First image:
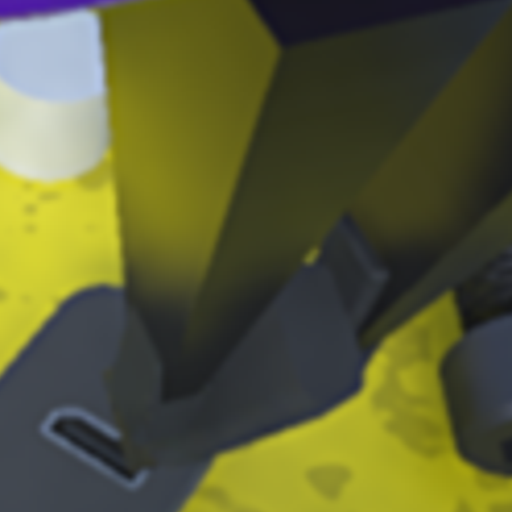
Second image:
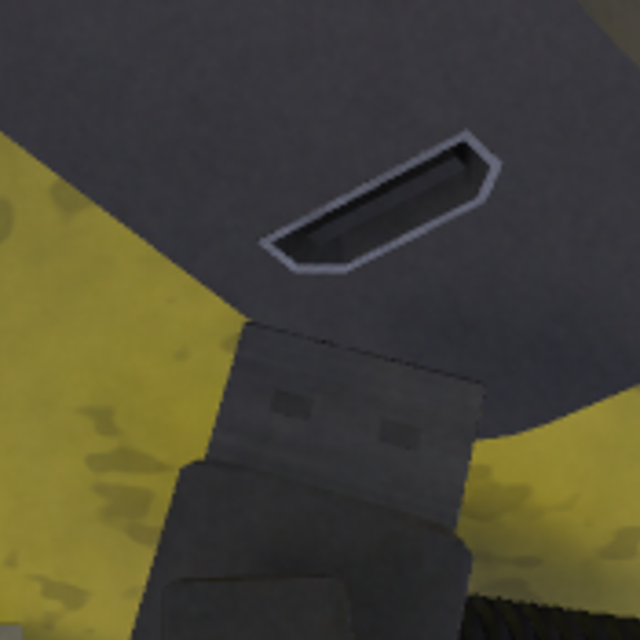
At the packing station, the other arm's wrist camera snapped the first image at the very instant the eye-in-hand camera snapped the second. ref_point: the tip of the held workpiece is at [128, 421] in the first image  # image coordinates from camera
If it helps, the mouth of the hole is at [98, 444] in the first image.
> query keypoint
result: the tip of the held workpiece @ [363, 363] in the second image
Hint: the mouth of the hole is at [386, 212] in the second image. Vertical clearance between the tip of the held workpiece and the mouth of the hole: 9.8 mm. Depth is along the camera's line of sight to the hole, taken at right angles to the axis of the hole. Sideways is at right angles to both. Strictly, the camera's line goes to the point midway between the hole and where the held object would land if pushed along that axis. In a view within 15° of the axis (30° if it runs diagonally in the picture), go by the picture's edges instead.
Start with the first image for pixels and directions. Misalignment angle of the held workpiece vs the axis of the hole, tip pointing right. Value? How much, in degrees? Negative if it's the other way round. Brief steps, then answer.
Tip at [128, 421]
30 mm back along its center line: [275, 351]
If it were straight, that would be at [175, 281]
The difference has a component of 117.0 px right
At about 9.51 px/mm, that's 117.0 / 9.51 = 12.3 mm
Its rear end leans asin(12.3 / 30) = 24° that way, so its tip points left
So: -24
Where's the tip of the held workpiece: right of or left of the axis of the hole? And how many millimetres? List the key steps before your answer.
Tip at [128, 421], hole at [98, 444]
Gap along the axis ≈ 9.8 mm
Pushed straight in, it lands at [117, 456]
Its miss has a component of 21.6 px right
Scale that way ≈ 7.2 px/mm
Offset = 21.6 / 7.2 = 3.0 mm
So: Right, 3.0 mm
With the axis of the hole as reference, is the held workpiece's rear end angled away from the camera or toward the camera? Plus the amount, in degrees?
Toward, 7 deg
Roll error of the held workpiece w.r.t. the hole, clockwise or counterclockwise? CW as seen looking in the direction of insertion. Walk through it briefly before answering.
Across its tip, its midline runs from [115, 371] to [142, 472]
Matched to the hole, that would run from [91, 384] to [165, 457]
So it's rolled about 36° clockwise
So: Clockwise
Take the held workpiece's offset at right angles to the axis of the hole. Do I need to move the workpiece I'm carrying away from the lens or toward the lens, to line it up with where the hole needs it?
I need to move it away from the lens.
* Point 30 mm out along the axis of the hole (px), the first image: [135, 319]
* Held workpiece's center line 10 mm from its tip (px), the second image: [321, 530]
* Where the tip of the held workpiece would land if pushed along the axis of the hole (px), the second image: [344, 233]
